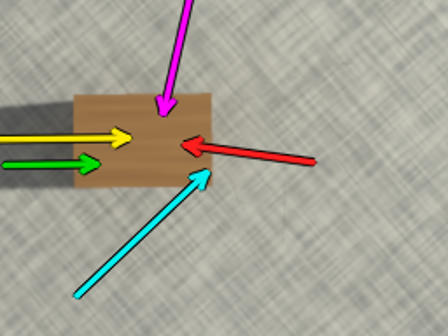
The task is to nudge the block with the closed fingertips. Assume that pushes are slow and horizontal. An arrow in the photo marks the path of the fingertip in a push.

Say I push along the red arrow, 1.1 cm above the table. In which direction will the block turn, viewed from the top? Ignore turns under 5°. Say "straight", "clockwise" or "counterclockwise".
straight
